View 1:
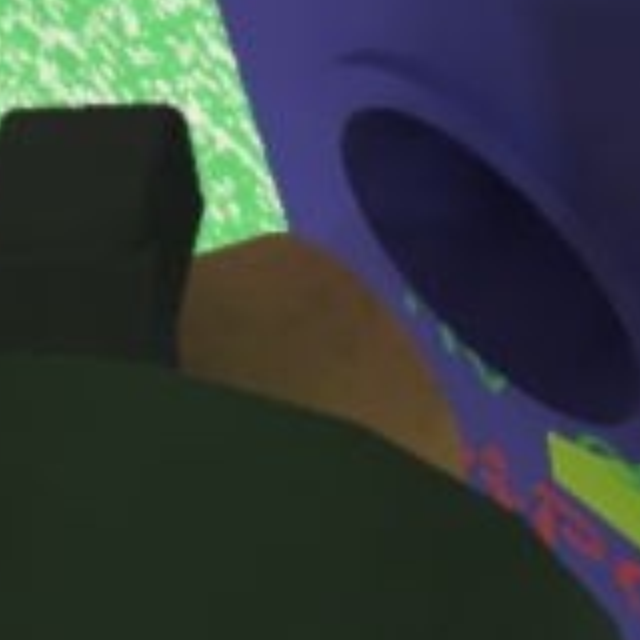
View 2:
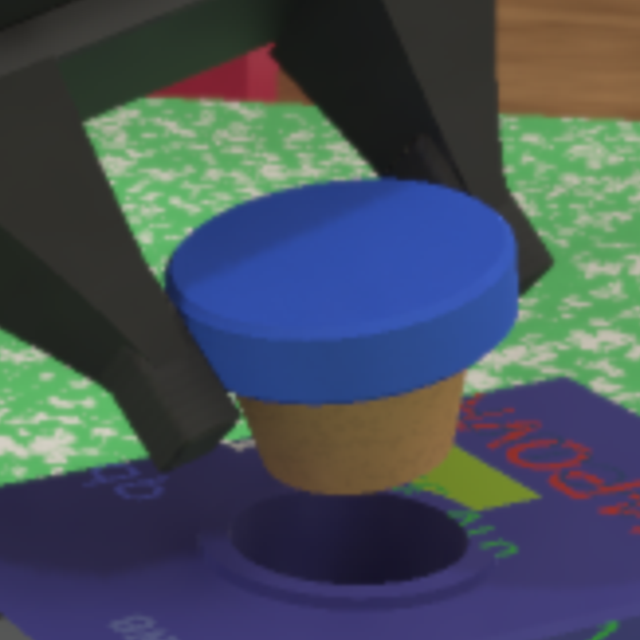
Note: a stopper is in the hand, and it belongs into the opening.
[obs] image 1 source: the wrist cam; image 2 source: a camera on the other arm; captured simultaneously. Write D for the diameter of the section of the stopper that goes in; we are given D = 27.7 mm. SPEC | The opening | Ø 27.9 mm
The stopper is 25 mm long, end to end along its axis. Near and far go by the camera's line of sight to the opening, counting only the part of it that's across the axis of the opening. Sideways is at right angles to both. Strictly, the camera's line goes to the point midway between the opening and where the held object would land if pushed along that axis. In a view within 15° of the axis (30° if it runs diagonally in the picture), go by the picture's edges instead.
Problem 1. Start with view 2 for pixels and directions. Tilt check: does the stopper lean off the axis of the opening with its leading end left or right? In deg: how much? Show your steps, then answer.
Leading end at (357, 445)
20 mm back along its center line: (341, 287)
If it were straight, that would be at (365, 278)
The difference has a component of 23.9 px left
At about 9.05 px/mm, that's 23.9 / 9.05 = 2.6 mm
Its back end leans asin(2.6 / 20) = 7° that way, so its leading end points right
Final answer: Right, 7 deg
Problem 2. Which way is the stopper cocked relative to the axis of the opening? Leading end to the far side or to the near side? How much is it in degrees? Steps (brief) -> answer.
If it were straight, the stopper would be seen about 68° from end-on
It's seen about 61° from end-on
Its back end leans 68 - 61 = 7° to the near side, so its leading end points to the far side
Final answer: Far side, 7 deg
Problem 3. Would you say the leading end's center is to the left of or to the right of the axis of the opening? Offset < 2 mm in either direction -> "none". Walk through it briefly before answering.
Leading end at (357, 445), opening at (348, 535)
Gap along the axis ≈ 11.5 mm
Pushed straight in, it lands at (352, 538)
Its miss has a component of 4.5 px right
Scale that way ≈ 8.64 px/mm
Offset = 4.5 / 8.64 = 0.5 mm
Final answer: none
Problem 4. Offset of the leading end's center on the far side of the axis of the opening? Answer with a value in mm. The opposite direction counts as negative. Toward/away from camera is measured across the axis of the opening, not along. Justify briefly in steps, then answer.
View 2: leading end at (357, 445), opening at (348, 535)
View 1: leading end at (350, 379), opening at (485, 272)
Let g be the gap along the axis, d the offset away from view 2's camera, and s the offset to the right in view 2
s ≈ 0.5 mm
In view 2 it looks 10.2 mm out along the axis: 0.92 g + 0.4 d = 10.2
In view 1 it looks -0.9 mm across the axis (down is positive): 1.0 d - 0.09 s = -0.9
Solving: g = 11.5 mm, d = -0.9 mm
Final answer: -0.9
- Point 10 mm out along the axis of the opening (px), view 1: (378, 372)
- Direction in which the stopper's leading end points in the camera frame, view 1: [0.67, -0.44, 0.60]
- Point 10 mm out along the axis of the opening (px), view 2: (352, 455)
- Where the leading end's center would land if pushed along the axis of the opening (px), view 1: (474, 264)
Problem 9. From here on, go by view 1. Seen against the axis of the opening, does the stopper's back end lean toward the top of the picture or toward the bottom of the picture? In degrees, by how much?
Up, 7 deg
